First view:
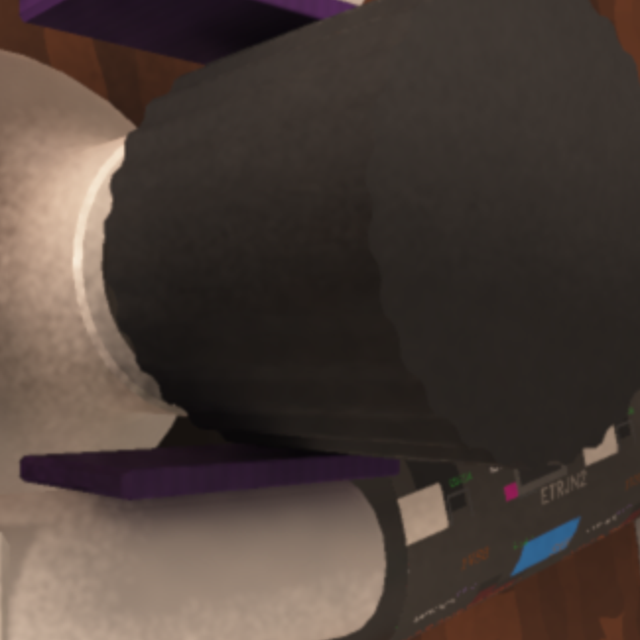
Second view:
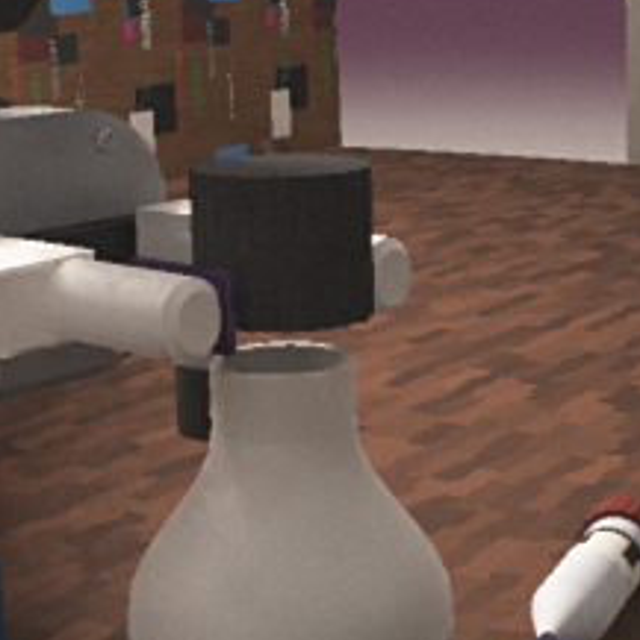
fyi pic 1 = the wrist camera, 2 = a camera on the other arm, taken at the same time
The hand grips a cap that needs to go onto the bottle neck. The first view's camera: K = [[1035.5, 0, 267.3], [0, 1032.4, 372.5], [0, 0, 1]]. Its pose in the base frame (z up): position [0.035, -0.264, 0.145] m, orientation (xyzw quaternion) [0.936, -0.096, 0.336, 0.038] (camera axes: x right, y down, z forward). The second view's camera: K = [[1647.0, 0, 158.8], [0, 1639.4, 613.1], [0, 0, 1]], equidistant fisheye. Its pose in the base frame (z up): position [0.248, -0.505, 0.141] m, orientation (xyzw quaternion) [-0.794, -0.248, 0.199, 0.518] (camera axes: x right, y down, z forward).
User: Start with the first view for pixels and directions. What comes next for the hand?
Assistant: It's lined up and straight, so push it straight on.
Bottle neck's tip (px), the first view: [207, 269]
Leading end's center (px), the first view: [270, 254]
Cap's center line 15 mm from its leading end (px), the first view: [406, 236]
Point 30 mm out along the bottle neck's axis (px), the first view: [475, 237]
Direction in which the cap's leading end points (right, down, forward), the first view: [-0.64, 0.00, 0.77]
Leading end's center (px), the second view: [284, 313]
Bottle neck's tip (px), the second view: [281, 358]
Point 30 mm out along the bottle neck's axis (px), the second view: [274, 192]
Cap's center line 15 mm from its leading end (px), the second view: [282, 230]
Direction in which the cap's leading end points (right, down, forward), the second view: [0.05, 0.92, 0.39]
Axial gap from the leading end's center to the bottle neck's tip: 8.2 mm
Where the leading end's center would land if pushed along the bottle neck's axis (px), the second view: [286, 357]
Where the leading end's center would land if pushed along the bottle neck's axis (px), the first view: [211, 262]
